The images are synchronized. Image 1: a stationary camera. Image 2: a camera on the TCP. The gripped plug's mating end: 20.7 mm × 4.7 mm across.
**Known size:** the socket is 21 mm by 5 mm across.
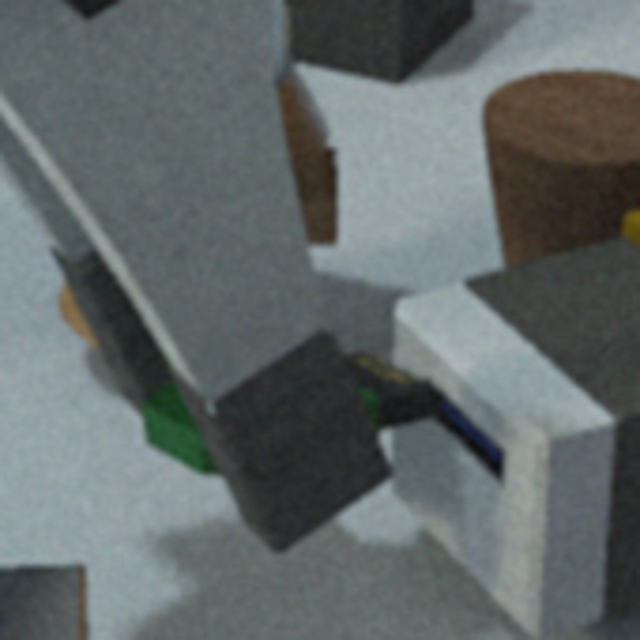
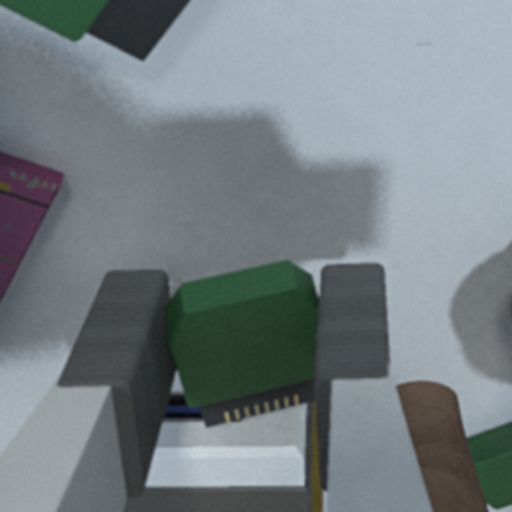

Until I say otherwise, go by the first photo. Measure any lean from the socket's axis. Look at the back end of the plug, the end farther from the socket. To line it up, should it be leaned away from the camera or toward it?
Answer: Away
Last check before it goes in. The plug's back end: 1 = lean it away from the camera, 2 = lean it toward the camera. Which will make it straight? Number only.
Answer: 1
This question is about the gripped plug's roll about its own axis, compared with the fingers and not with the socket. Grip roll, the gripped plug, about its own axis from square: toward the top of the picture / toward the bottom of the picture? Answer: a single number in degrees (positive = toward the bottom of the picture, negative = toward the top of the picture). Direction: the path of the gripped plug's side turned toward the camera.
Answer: -14
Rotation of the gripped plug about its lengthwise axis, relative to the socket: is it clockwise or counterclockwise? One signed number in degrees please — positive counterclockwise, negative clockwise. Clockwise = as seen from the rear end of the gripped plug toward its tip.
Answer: 14
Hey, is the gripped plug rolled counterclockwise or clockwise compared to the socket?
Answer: counterclockwise
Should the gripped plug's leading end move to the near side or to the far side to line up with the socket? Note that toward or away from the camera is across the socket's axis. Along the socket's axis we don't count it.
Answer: near side
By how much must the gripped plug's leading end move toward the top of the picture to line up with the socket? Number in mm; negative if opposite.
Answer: -8.9
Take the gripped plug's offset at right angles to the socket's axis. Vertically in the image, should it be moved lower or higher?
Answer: Lower
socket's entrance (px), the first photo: (465, 431)
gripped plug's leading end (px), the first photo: (401, 383)
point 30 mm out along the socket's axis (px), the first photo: (270, 486)
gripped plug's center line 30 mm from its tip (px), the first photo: (212, 429)
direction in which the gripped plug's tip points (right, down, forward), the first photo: [0.85, -0.22, 0.48]
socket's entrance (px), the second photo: (183, 406)
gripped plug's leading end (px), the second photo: (260, 402)
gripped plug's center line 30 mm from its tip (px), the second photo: (242, 308)
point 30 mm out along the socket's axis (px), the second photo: (164, 306)
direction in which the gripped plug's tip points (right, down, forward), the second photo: [0.03, 0.70, 0.71]
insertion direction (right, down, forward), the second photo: [-0.01, 0.74, 0.68]
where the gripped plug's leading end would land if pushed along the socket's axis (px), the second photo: (261, 410)
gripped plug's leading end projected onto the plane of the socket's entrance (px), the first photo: (415, 379)
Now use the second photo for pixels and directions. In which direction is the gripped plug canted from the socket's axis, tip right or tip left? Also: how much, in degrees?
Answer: right, 3°
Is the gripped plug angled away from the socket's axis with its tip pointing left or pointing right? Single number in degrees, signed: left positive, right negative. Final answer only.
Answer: -3
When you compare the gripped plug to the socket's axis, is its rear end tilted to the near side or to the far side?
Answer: near side
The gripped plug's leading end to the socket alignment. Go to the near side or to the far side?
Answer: far side
